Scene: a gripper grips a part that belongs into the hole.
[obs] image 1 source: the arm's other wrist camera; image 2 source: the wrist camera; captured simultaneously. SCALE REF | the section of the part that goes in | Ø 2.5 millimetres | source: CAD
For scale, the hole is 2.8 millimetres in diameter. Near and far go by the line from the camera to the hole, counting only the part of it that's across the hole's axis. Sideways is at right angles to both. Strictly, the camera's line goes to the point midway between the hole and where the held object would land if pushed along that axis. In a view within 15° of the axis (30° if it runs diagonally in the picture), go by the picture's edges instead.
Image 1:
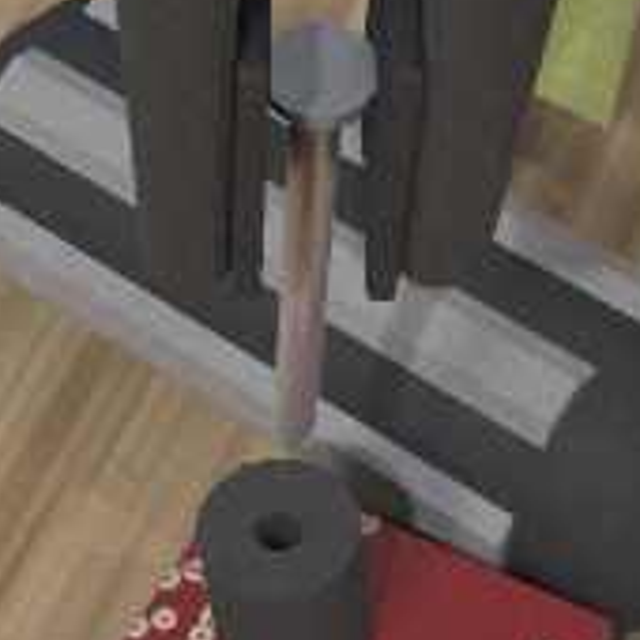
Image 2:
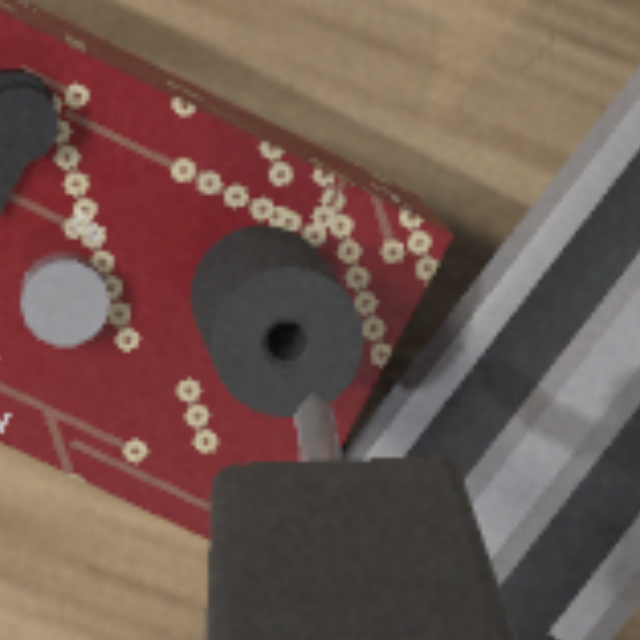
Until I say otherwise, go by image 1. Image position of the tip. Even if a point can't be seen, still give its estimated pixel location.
(292, 450)

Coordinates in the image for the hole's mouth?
(278, 527)

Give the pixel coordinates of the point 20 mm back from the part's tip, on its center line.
(305, 276)

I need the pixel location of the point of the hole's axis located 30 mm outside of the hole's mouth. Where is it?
(233, 233)

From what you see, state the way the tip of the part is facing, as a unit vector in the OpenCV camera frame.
[0.02, 0.44, 0.90]

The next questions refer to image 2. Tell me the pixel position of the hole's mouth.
(287, 342)

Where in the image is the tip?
(312, 395)

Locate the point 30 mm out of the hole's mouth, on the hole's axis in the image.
(358, 473)

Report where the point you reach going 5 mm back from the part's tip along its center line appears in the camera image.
(316, 425)

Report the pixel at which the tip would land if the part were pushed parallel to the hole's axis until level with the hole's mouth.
(295, 363)

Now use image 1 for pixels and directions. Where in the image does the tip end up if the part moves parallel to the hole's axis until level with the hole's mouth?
(302, 520)

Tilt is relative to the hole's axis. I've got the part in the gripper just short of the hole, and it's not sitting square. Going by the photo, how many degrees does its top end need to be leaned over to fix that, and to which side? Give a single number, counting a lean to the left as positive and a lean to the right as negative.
6°

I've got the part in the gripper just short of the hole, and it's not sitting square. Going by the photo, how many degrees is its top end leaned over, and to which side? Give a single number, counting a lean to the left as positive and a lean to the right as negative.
-6°

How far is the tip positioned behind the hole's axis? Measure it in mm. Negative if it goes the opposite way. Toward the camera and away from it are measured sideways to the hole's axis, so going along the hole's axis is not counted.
0

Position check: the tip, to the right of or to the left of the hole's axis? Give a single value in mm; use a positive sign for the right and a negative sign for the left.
2

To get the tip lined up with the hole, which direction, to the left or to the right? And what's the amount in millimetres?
2 mm left

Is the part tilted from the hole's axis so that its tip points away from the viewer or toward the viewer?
Away

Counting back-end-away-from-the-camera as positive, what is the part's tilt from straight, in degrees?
-6 degrees

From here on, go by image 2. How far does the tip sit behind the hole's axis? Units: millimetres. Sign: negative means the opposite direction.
2
